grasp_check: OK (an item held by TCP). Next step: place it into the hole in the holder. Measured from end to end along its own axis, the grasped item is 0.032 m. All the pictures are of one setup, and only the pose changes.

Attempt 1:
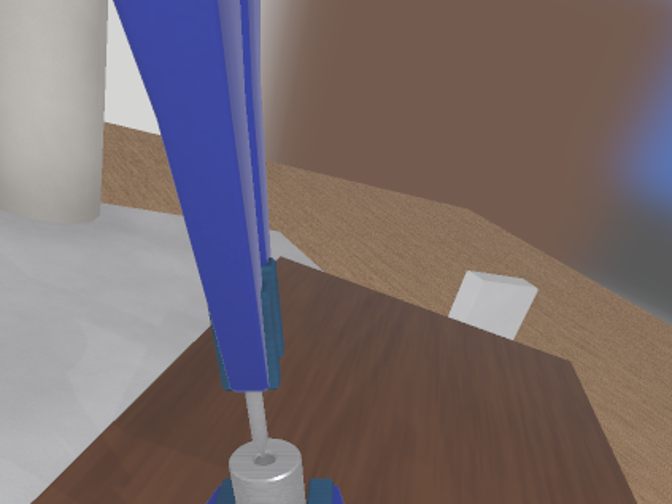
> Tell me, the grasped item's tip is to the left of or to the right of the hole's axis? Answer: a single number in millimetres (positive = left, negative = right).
0
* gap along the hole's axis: 0 mm

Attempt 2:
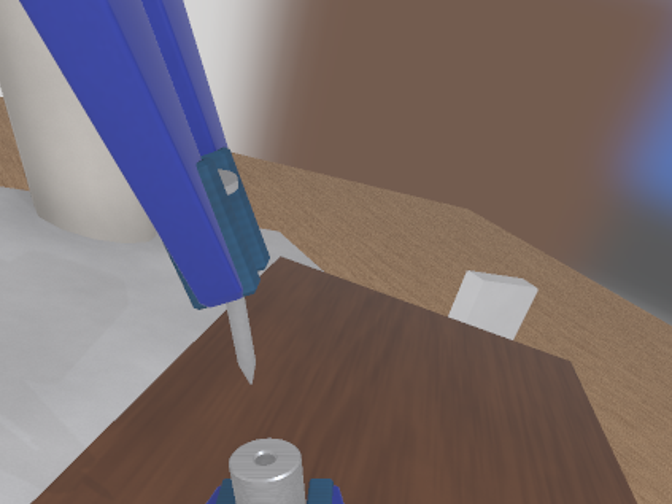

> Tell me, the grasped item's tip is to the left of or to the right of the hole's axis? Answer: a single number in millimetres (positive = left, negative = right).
0
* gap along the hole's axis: 16 mm

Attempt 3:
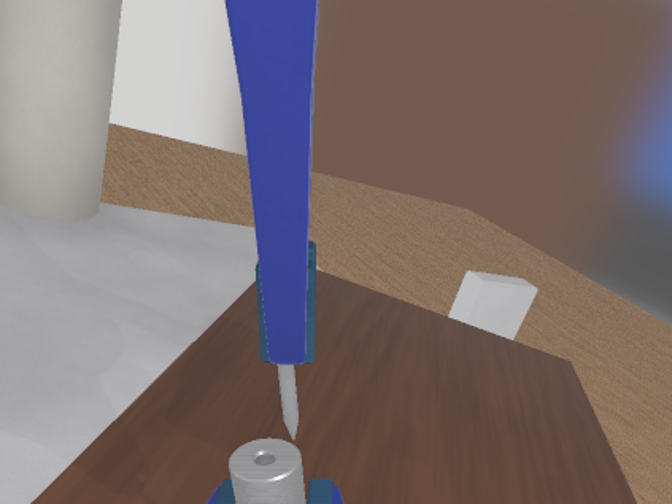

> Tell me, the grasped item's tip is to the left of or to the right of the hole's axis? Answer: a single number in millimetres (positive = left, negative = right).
-6
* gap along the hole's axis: 1 mm

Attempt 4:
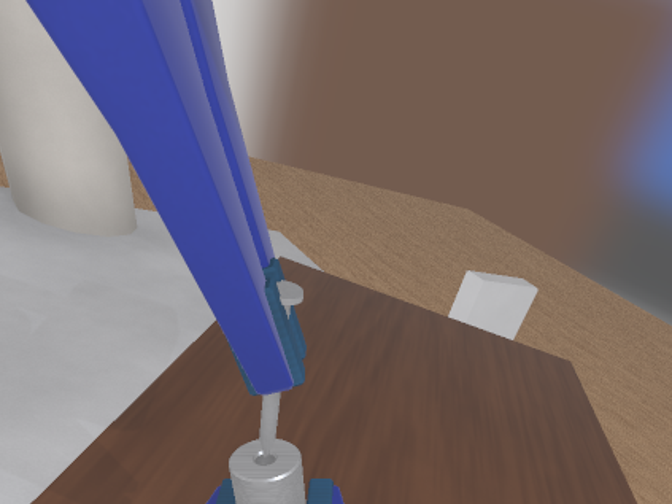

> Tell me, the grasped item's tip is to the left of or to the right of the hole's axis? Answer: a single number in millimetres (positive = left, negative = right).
0
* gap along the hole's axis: 1 mm

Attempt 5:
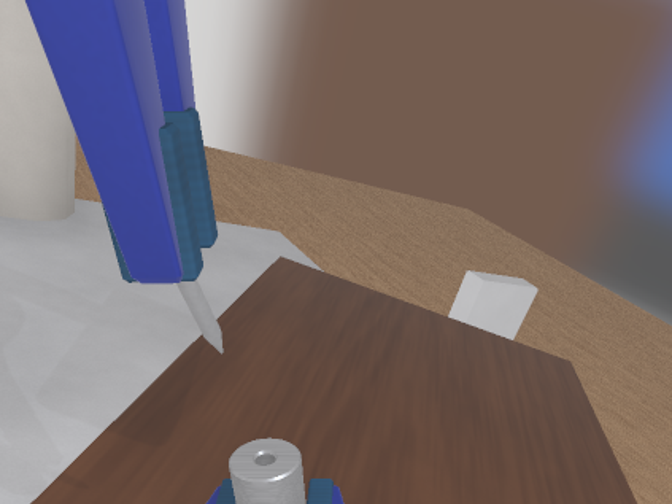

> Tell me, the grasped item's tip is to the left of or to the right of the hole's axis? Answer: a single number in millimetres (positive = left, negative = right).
4
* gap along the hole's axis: 22 mm
